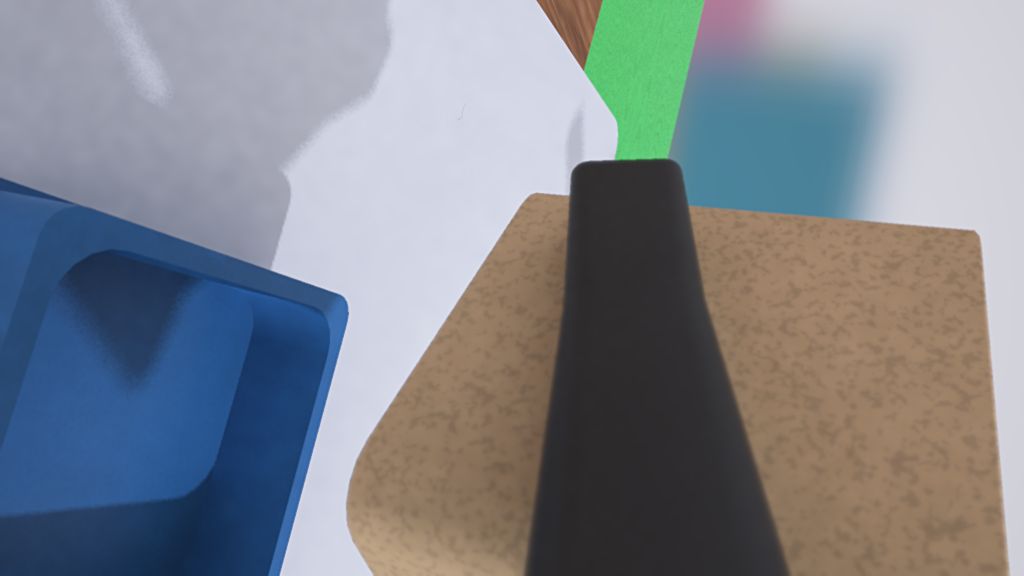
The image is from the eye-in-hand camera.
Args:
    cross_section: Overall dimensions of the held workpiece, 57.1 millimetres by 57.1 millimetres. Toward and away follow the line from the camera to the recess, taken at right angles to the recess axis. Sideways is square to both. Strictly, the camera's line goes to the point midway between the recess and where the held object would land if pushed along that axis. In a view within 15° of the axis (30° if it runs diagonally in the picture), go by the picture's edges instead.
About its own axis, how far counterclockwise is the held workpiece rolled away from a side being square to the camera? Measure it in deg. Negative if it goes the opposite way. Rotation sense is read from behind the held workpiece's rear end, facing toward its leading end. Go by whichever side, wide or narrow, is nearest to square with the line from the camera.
-32
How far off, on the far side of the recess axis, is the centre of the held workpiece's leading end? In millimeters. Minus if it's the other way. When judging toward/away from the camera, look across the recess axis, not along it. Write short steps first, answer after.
Leading end at x=499, y=443, recess at x=183, y=468
Gap along the axis ≈ 45.7 mm
Pushed straight in, it lands at x=253, y=375
Its miss has a component of 29.0 px away from the camera
Scale that way ≈ 4.14 px/mm
Offset = 29.0 / 4.14 = 7.0 mm
So: 7.0
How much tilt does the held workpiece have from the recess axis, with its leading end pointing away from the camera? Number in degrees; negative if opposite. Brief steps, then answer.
Leading end at x=499, y=443
50 mm back along its center line: x=878, y=536
If it were straight, that would be at x=873, y=547
The difference has a component of 4.5 px toward the camera
At about 1.57 px/mm, that's 4.5 / 1.57 = 2.9 mm
Its rear end leans asin(2.9 / 50) = 3° that way, so its leading end points away from the camera
So: 3
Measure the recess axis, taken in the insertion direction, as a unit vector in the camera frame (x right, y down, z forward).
[-0.92, -0.17, 0.35]
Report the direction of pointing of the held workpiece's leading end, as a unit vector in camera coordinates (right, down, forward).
[-0.91, -0.13, 0.40]
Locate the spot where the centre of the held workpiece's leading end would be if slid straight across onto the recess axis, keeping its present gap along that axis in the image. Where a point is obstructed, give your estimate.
x=446, y=561
